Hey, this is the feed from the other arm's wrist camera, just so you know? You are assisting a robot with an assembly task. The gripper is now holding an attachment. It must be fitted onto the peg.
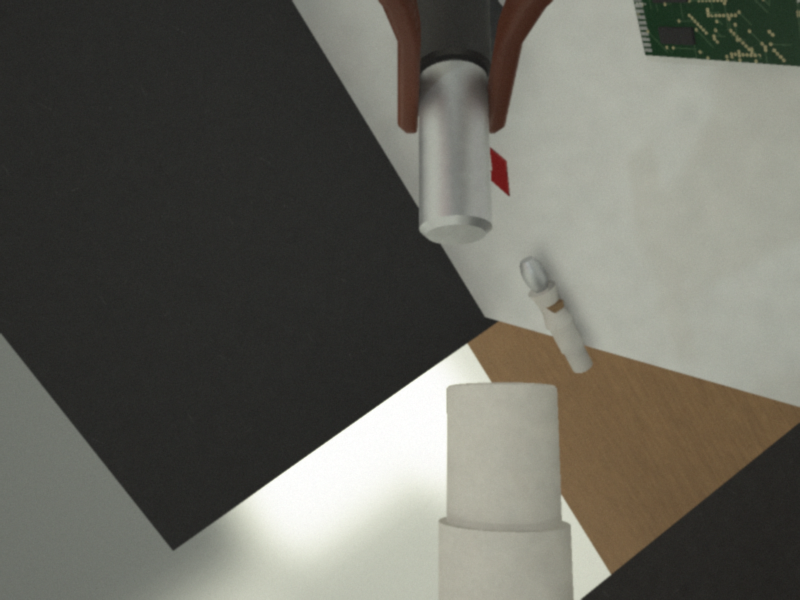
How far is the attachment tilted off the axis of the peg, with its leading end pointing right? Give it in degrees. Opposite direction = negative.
1
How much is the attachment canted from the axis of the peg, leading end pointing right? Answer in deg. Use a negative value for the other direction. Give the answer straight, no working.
1
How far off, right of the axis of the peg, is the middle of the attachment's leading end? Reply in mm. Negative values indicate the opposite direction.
5.6
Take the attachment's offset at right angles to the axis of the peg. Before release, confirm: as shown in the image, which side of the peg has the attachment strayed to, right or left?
Right
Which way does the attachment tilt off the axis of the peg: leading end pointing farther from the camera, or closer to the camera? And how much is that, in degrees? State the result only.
2° closer
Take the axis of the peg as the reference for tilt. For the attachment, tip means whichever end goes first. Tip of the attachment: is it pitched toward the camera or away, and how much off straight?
Toward, 2°
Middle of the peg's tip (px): [455, 235]
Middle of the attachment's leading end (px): [500, 386]
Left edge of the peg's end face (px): [426, 236]
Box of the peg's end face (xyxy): [426, 224, 485, 244]
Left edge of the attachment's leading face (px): [446, 386]
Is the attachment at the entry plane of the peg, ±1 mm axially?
No
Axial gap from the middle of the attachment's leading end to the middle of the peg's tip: 21.8 mm
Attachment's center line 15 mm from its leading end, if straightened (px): [505, 502]
